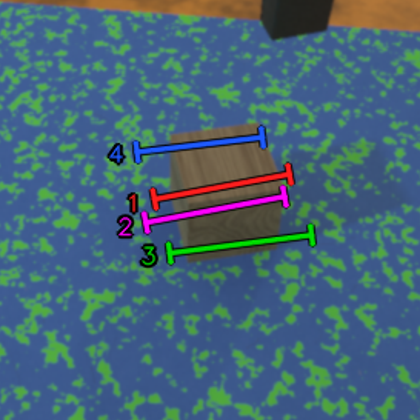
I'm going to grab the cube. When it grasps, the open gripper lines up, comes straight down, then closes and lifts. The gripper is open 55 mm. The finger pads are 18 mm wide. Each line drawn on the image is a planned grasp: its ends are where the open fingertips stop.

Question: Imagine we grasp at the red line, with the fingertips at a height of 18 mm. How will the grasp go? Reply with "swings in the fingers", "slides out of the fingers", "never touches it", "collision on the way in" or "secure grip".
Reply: secure grip
